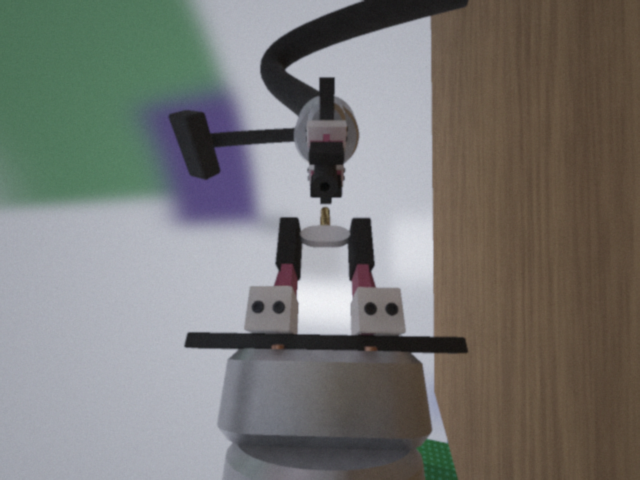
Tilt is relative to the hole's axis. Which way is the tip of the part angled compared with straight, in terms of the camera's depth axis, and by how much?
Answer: Away from the camera, 11°
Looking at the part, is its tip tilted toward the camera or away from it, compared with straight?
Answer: away
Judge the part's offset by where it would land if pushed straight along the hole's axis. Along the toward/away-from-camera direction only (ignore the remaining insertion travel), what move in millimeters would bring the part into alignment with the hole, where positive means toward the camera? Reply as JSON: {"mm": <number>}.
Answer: {"mm": 4}
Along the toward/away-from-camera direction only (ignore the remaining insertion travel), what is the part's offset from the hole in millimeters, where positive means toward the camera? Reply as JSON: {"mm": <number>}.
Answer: {"mm": -4}
